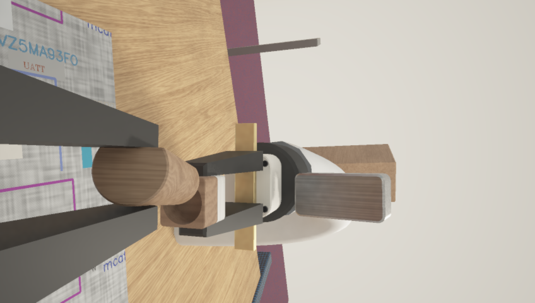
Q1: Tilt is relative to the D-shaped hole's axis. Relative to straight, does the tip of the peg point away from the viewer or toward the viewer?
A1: away

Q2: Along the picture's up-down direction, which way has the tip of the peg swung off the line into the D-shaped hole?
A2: Downward

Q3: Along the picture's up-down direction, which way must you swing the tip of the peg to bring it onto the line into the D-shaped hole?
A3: Upward

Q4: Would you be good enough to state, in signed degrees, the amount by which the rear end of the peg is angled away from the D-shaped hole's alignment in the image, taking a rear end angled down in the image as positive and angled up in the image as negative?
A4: -4.0°

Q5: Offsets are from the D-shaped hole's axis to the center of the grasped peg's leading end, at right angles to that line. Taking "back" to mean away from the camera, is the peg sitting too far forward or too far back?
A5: too far forward

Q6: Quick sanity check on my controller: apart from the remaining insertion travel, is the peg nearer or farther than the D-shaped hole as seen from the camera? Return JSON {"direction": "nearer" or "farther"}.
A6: {"direction": "nearer"}

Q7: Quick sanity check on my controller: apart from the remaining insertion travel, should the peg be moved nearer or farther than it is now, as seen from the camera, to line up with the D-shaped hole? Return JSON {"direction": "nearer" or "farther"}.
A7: {"direction": "farther"}

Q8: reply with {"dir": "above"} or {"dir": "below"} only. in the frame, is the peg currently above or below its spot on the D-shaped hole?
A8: {"dir": "above"}
